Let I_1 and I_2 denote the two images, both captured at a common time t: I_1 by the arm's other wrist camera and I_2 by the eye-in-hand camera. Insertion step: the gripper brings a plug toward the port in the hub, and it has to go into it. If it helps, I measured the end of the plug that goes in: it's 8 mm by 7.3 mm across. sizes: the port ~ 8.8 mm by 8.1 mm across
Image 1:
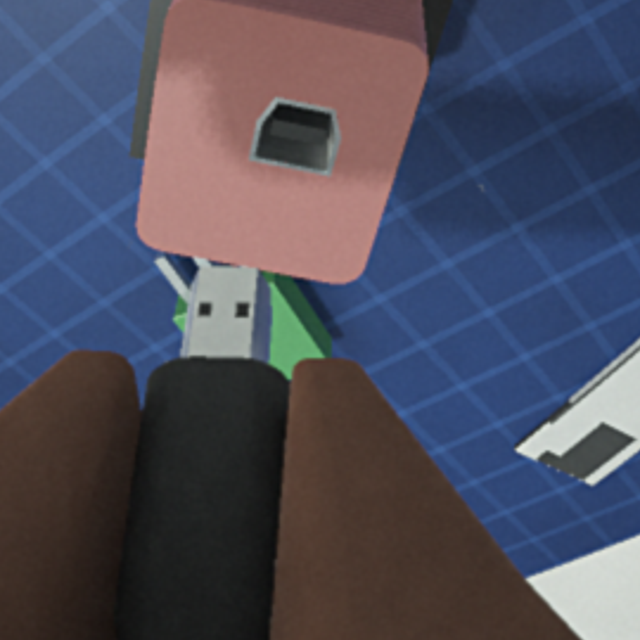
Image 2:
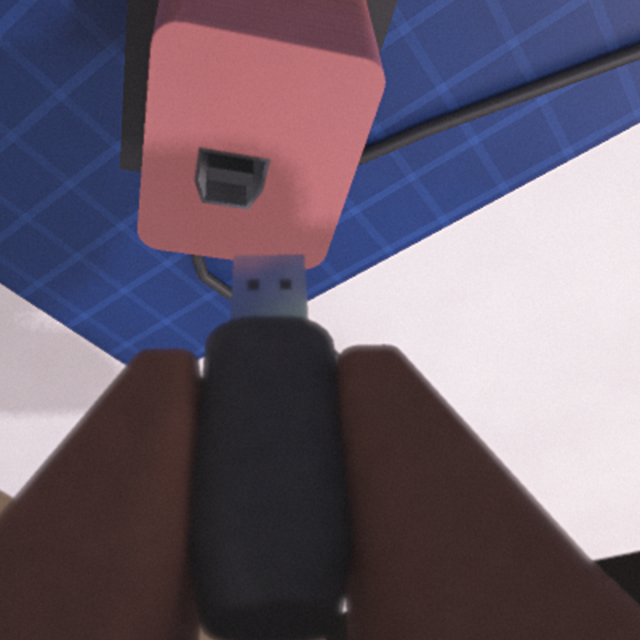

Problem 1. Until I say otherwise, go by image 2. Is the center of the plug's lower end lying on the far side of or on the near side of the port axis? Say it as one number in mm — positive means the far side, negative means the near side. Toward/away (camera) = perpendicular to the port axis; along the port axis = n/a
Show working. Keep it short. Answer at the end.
Image 2: leading end at (269, 278), port at (229, 180)
Image 1: leading end at (231, 290), port at (297, 136)
Let g be the gap along the axis, d the offset away from image 2's camera, and s the offset to the right in image 2
s ≈ 5.1 mm
In image 2 it looks 11.0 mm out along the axis: 0.59 g + 0.81 d - 0.03 s = 11.0
In image 1 it looks 15.9 mm out along the axis: 0.54 g - 0.84 d + 0.06 s = 15.9
Solving: g = 23.6 mm, d = -3.4 mm
Answer: -3.4

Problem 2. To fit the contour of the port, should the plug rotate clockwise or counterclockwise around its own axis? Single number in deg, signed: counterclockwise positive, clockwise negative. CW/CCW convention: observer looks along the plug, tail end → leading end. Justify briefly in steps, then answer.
Across its leading end, its midline runs from (235, 279) to (303, 278)
Matched to the port, that would run from (236, 273) to (302, 284)
So it's rolled about 12° counterclockwise
Answer: -12

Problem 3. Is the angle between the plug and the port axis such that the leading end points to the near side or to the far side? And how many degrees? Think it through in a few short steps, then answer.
If it were straight, the plug would be seen about 44° from end-on
It's seen about 38° from end-on
Its tail end leans 44 - 38 = 6° to the near side, so its leading end points to the far side
Answer: far side, 6°

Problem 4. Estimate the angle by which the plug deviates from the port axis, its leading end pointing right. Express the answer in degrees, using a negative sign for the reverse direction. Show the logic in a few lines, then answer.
Leading end at (269, 278)
30 mm back along its center line: (270, 492)
If it were straight, that would be at (276, 511)
The difference has a component of 7.1 px left
At about 11.31 px/mm, that's 7.1 / 11.31 = 0.6 mm
Its tail end leans asin(0.6 / 30) = 1° that way, so its leading end points right
Answer: 1

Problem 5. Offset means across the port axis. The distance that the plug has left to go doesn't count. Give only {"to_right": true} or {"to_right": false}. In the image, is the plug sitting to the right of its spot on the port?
{"to_right": true}

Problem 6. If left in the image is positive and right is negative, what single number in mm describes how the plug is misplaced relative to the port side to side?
-5.1 mm
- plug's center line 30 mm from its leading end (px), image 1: (204, 563)
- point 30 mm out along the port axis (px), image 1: (278, 313)
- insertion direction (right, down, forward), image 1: [0.00, -0.66, 0.75]
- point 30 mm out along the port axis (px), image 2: (225, 339)
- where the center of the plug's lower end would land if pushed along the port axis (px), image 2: (266, 160)
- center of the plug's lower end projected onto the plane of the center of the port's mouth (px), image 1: (253, 157)

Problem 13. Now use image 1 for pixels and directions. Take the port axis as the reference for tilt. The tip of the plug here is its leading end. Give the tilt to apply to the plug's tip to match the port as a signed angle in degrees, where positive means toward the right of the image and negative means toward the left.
+2°

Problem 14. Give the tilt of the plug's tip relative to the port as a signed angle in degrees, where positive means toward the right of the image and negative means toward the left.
-2°
